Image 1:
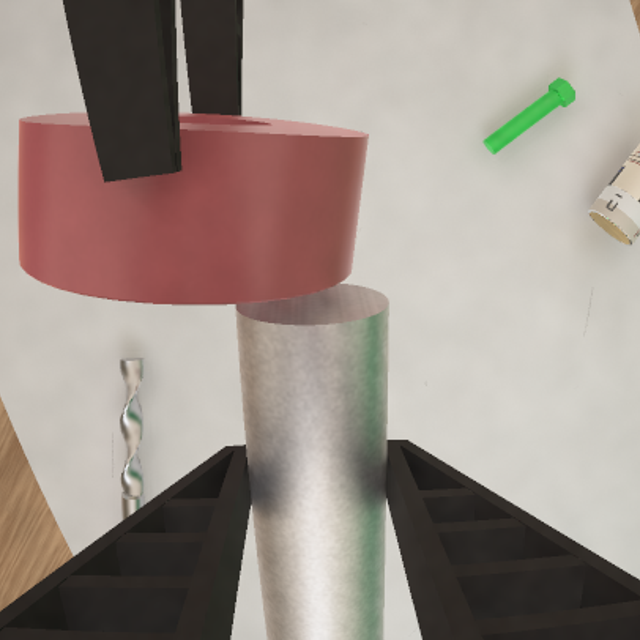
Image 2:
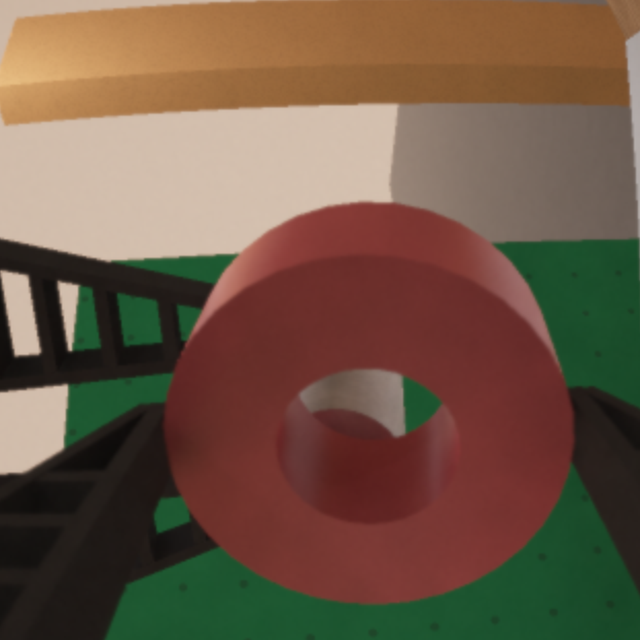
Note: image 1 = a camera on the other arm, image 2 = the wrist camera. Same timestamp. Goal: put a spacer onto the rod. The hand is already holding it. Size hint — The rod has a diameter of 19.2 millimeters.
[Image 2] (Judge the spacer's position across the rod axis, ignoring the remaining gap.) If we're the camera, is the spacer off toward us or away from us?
toward us
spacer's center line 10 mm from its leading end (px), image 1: (190, 178)
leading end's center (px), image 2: (372, 372)

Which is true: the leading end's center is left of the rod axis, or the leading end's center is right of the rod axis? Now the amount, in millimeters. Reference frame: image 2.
3.6 mm right

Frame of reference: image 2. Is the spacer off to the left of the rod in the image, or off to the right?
It's off to the right.
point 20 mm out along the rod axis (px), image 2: (329, 552)
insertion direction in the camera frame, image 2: [-0.05, -0.33, 0.94]
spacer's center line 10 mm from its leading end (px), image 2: (369, 414)

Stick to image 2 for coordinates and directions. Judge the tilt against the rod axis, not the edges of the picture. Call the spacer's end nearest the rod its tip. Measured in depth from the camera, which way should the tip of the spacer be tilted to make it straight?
Away from the camera

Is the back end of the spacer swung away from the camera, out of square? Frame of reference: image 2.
Yes
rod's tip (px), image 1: (312, 301)
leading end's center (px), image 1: (186, 253)
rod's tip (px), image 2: (337, 473)
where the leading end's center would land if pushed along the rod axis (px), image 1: (189, 294)
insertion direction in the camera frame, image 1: [-0.01, 0.91, 0.41]
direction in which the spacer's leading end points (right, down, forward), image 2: [-0.03, -0.44, 0.90]
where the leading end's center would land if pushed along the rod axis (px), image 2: (372, 357)
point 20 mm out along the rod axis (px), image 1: (309, 140)
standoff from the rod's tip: 5.5 mm
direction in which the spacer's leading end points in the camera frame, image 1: [-0.13, 0.90, 0.42]

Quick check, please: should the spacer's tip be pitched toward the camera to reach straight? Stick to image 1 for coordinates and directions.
Yes
